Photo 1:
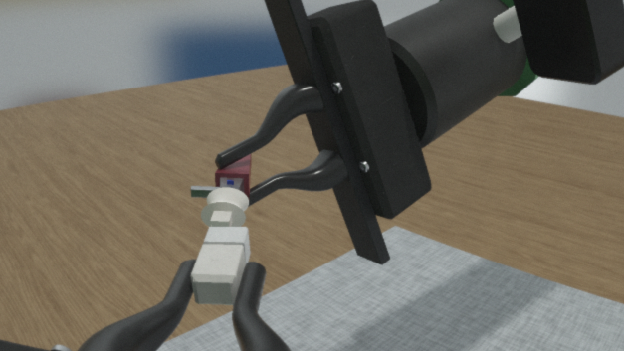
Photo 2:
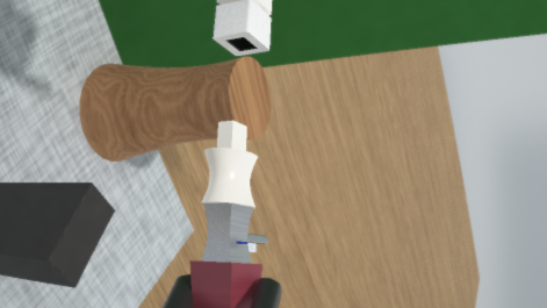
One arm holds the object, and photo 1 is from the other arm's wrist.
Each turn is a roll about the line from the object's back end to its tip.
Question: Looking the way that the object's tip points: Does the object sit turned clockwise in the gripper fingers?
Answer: no

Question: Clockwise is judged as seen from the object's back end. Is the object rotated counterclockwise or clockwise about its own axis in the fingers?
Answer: counterclockwise

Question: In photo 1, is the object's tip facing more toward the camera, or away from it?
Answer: toward

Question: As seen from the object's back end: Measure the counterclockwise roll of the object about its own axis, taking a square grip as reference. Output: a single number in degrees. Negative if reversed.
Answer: 21

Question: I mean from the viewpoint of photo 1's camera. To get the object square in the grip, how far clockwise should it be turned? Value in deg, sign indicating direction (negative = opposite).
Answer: -21
